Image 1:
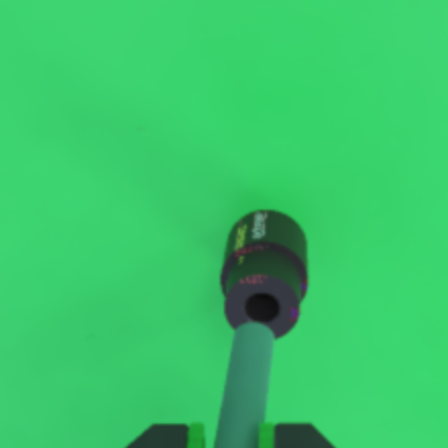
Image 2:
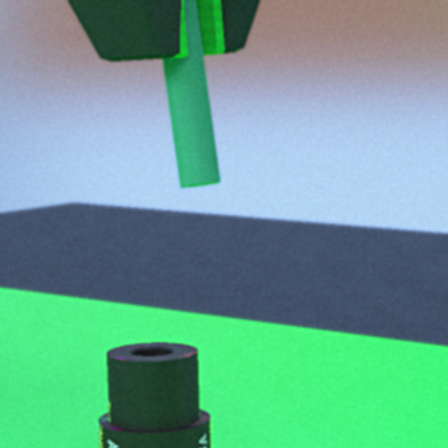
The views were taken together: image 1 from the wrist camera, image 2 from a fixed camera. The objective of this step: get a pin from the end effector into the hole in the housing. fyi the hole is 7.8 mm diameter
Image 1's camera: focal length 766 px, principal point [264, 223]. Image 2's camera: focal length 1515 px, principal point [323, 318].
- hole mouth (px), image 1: [262, 309]
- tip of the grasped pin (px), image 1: [254, 337]
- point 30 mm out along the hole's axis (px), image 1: [255, 390]
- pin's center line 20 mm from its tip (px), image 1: [240, 425]
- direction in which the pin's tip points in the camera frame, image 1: [0.09, -0.57, 0.82]
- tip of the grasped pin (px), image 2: [200, 185]
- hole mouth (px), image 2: [152, 351]
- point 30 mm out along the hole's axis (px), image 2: [147, 191]
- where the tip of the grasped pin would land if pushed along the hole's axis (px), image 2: [205, 359]
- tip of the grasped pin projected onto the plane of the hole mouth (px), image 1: [261, 258]
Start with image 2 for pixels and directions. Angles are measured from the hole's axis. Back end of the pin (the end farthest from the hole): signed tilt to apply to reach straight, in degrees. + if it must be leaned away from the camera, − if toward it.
-9.6°
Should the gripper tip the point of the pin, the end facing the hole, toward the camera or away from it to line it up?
Away from it
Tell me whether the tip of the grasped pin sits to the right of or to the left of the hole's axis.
right
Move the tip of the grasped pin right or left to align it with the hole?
left
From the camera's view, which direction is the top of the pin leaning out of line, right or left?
Left
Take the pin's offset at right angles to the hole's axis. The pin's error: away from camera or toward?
Toward the camera.
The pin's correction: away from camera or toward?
Away from the camera.
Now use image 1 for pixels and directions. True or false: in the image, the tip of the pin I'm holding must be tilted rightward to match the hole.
False
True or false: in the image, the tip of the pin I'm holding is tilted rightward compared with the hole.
True
